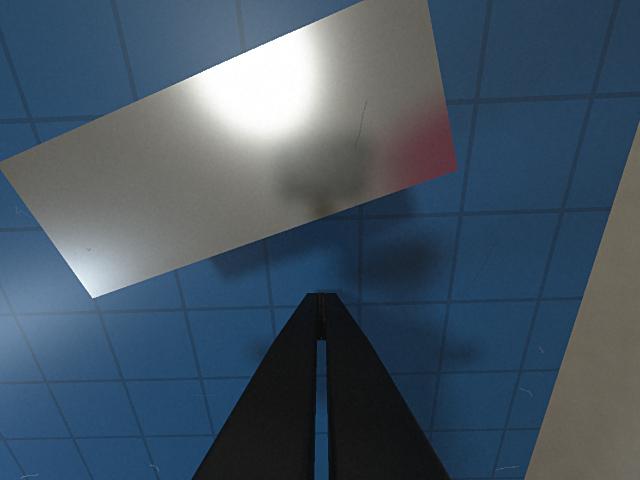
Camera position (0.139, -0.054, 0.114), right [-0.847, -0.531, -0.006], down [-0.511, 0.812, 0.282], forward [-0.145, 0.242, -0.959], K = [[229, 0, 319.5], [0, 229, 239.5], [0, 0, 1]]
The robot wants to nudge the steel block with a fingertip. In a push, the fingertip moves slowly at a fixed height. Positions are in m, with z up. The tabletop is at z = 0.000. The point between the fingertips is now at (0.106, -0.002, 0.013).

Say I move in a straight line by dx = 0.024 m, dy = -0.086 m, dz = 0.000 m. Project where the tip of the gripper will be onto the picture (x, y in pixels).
(386, 109)

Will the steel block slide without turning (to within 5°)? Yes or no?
No

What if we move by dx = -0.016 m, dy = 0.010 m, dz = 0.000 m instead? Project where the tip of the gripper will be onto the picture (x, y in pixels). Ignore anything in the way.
(337, 329)

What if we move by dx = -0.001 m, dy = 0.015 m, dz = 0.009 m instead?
(307, 336)

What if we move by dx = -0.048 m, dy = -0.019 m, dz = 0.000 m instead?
(420, 317)

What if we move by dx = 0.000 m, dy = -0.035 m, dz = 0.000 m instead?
(361, 245)
